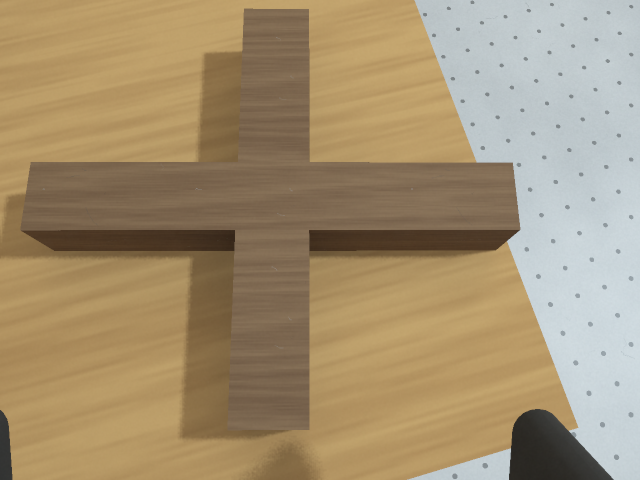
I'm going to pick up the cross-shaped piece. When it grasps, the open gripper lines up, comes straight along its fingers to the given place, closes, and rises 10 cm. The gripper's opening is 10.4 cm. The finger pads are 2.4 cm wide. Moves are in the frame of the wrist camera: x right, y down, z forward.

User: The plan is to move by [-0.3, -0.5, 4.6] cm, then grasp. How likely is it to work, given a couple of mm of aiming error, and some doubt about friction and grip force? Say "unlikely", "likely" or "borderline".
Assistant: borderline

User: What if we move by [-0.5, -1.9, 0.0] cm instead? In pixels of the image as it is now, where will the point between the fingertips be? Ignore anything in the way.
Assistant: [236, 366]
